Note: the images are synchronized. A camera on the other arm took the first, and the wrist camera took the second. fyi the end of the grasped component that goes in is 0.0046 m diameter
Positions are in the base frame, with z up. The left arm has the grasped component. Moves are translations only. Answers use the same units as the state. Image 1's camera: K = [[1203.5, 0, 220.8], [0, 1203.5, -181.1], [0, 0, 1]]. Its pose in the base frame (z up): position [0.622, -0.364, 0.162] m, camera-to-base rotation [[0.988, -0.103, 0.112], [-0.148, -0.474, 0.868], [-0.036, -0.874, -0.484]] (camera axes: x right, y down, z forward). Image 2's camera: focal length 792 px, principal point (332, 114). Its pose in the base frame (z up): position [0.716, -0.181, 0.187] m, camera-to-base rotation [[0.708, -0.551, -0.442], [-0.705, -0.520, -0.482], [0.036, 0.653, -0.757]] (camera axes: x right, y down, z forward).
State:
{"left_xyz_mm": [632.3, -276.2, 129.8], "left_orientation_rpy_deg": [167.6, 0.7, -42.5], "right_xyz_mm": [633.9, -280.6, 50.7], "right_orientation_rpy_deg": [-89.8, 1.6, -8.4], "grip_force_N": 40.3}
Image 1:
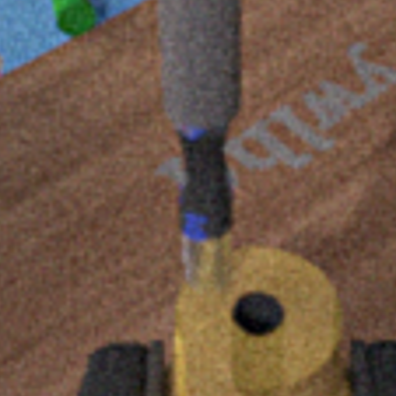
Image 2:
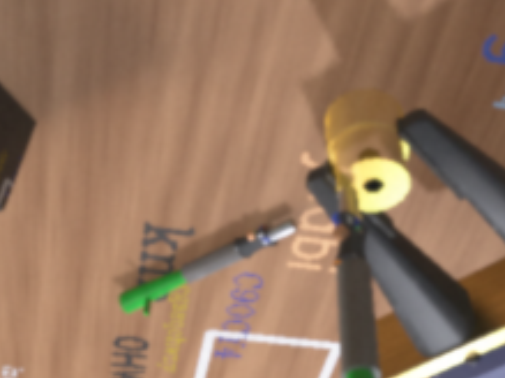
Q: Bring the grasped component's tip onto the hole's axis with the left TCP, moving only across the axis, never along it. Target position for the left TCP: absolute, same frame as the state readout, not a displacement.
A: [636.7, -280.2, 129.7]
